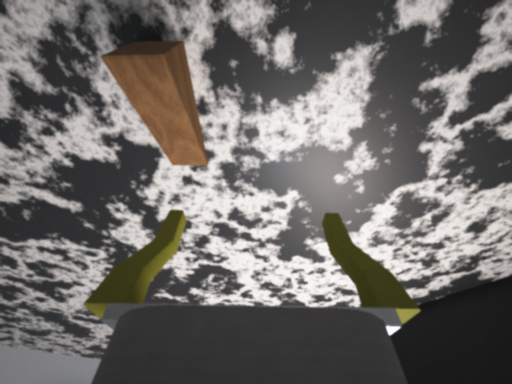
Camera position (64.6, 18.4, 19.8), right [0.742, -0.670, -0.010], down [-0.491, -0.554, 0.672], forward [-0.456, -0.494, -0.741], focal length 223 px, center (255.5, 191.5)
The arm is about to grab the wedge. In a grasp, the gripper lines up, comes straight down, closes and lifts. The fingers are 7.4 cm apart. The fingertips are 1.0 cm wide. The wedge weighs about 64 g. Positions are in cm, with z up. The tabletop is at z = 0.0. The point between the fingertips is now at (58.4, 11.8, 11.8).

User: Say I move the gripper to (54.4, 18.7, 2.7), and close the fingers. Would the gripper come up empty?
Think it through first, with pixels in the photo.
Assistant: Open fingertips: (109, 104) and (205, 106)
Their height above the table: 2.7 cm
Way in: clear.
The fingers overlap it by 0.8 cm from their tips.
Width at the pads: 3.7 cm
Once gripped, the pads press on it head-on.
Weight: about 64 g
Center of mass: (167, 102), 0.1 cm horizontally from the middle of where it's gripped
The pads can hold that.
Answer: No.

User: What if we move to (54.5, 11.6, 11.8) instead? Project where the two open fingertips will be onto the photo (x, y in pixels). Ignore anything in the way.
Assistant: (150, 246) and (269, 248)

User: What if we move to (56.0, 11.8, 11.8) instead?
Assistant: (160, 234) and (287, 236)

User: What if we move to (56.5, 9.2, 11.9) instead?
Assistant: (200, 251) and (318, 253)

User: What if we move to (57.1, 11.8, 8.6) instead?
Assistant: (185, 188) and (296, 190)

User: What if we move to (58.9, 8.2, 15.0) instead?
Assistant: (234, 295) and (382, 297)

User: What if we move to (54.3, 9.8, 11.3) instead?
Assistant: (175, 251) and (283, 253)

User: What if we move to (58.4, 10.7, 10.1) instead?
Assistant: (206, 203) and (326, 206)

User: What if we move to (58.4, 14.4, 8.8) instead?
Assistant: (160, 153) and (288, 156)
